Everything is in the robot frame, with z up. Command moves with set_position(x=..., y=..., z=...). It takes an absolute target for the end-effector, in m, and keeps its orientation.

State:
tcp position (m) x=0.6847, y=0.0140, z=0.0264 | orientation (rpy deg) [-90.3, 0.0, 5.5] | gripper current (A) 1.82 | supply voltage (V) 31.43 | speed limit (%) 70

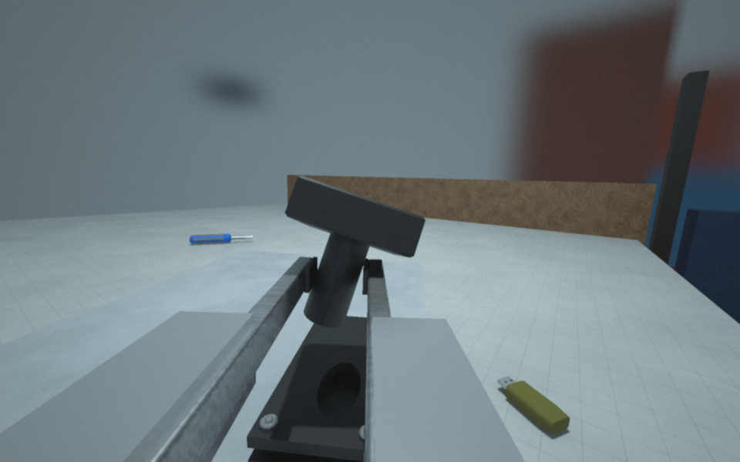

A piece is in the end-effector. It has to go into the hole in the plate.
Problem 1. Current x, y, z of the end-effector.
x=0.6847, y=0.0140, z=0.0264

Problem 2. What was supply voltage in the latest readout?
31.43 V

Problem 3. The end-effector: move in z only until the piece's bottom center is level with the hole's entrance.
set_position(x=0.6847, y=0.0140, z=-0.0060)
